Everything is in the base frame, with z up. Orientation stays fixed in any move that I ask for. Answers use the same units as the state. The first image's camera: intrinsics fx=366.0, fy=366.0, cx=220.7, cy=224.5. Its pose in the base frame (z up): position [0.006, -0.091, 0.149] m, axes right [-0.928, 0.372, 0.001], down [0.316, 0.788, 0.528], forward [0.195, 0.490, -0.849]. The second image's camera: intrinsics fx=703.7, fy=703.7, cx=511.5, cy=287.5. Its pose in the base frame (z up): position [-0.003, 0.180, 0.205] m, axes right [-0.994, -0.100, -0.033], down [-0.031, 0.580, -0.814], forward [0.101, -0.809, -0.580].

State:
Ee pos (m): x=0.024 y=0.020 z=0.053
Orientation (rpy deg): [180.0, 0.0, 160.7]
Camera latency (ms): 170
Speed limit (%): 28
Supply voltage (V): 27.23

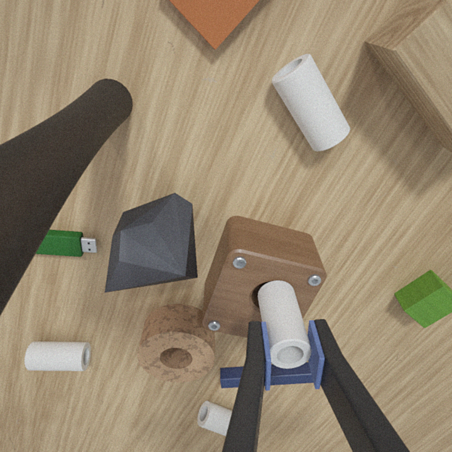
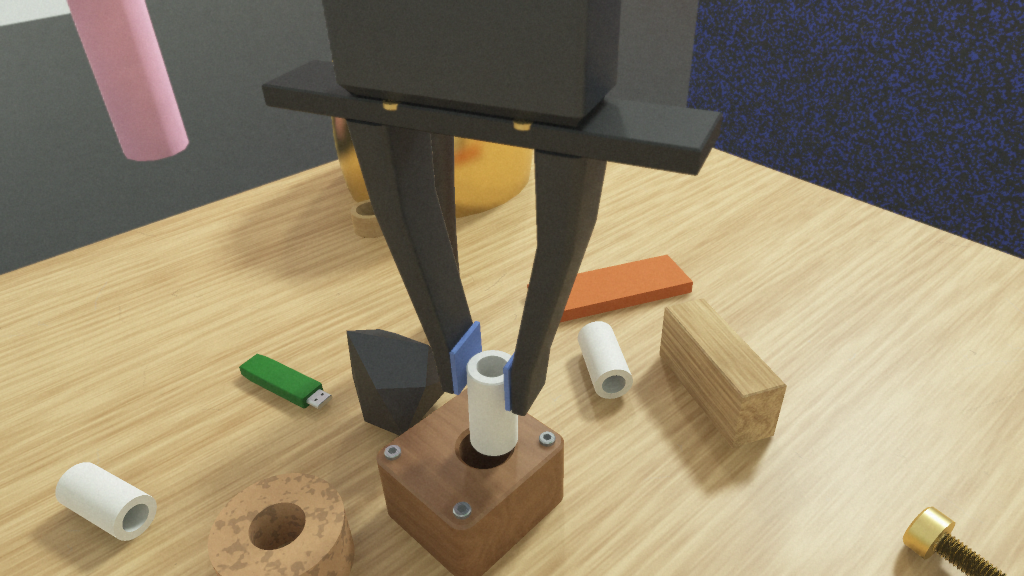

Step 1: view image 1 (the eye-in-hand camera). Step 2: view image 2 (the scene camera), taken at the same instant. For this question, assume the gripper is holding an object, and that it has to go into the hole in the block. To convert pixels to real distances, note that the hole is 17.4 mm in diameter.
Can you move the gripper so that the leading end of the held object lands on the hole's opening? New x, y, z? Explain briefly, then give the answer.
Now at x=0.024 y=0.020 z=0.053
Move by x=0.003 y=0.003 z=-0.001
x: 0.024 + 0.003 = 0.027
y: 0.020 + 0.003 = 0.023
z: 0.053 - 0.001 = 0.052
Final answer: x=0.027 y=0.023 z=0.052
